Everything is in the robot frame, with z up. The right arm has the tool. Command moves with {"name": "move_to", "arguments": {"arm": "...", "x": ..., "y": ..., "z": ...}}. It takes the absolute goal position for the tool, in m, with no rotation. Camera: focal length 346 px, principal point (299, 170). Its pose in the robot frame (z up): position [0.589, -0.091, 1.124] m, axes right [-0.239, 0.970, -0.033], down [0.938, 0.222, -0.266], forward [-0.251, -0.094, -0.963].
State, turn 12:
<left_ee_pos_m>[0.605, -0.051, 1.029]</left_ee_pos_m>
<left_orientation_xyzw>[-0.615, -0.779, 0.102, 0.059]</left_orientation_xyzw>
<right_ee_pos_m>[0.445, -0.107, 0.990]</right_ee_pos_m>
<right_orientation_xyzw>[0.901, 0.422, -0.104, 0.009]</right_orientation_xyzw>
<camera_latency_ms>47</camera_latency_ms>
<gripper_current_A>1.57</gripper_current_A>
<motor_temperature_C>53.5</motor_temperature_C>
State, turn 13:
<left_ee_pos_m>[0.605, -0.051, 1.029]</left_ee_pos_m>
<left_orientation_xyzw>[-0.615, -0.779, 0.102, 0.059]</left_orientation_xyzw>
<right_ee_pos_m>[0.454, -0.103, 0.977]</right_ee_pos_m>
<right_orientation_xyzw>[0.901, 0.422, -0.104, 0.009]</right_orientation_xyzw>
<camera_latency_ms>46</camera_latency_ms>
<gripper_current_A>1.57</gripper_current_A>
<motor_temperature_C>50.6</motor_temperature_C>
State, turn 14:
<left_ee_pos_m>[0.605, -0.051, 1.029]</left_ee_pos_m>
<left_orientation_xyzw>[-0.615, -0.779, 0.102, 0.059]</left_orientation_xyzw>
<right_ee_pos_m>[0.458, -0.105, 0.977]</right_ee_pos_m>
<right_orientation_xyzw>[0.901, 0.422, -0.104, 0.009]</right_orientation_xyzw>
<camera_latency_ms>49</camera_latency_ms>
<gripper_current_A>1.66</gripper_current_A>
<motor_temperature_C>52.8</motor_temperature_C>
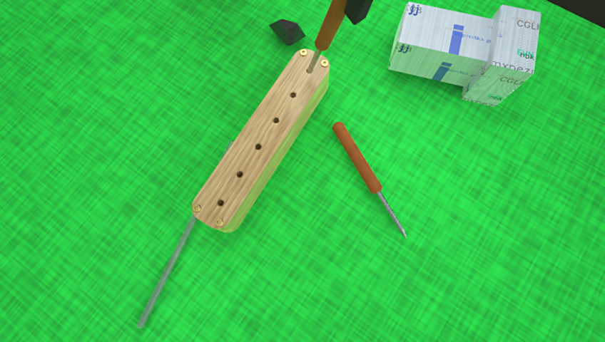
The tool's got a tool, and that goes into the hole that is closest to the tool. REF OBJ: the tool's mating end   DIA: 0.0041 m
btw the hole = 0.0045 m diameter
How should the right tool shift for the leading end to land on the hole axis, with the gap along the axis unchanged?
{"name": "move_to", "arguments": {"arm": "right", "x": 0.452, "y": -0.106, "z": 0.977}}
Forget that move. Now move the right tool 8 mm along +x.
{"name": "move_to", "arguments": {"arm": "right", "x": 0.466, "y": -0.105, "z": 0.977}}
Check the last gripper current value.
1.66 A
